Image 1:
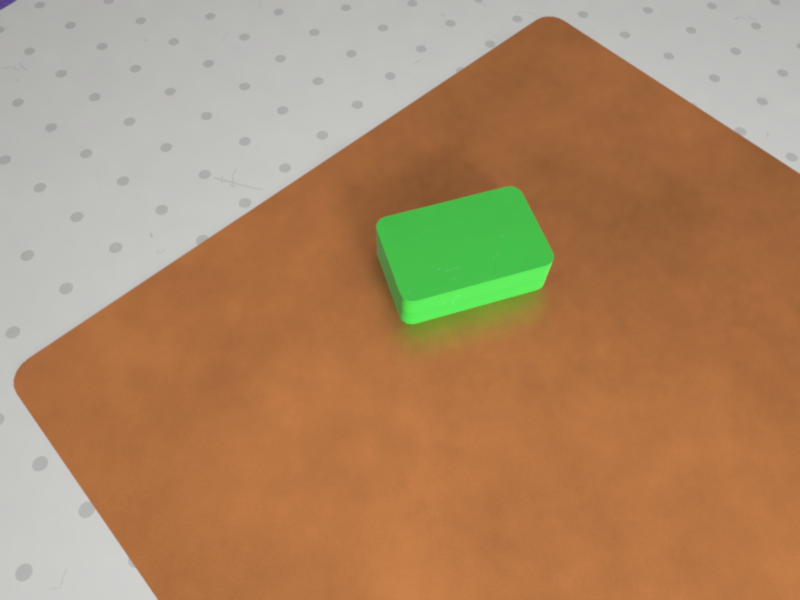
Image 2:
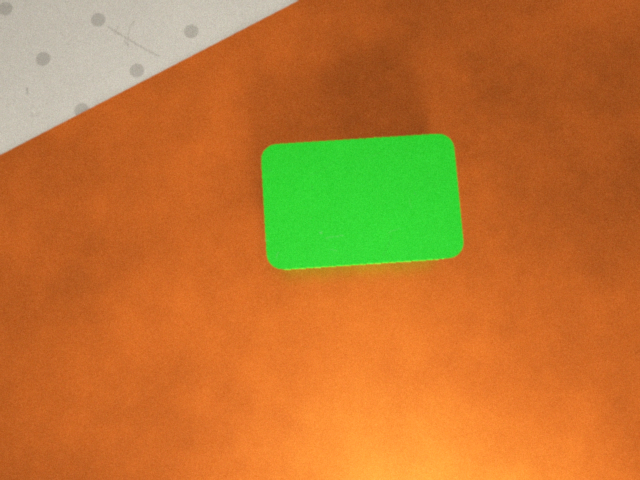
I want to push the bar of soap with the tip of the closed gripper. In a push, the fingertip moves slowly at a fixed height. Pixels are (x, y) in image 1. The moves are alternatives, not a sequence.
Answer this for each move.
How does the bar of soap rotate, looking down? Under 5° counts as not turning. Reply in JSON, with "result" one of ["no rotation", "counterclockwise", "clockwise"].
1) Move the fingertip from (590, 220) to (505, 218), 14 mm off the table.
{"result": "counterclockwise"}
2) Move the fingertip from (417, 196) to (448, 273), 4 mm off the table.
{"result": "counterclockwise"}
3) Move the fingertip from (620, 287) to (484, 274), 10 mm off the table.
{"result": "clockwise"}
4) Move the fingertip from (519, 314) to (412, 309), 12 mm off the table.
{"result": "clockwise"}
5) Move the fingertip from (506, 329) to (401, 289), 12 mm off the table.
{"result": "clockwise"}
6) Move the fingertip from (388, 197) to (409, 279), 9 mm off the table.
{"result": "counterclockwise"}
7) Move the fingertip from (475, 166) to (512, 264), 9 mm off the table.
{"result": "clockwise"}
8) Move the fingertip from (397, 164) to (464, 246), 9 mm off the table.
{"result": "clockwise"}
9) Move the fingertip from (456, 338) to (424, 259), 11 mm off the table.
{"result": "clockwise"}
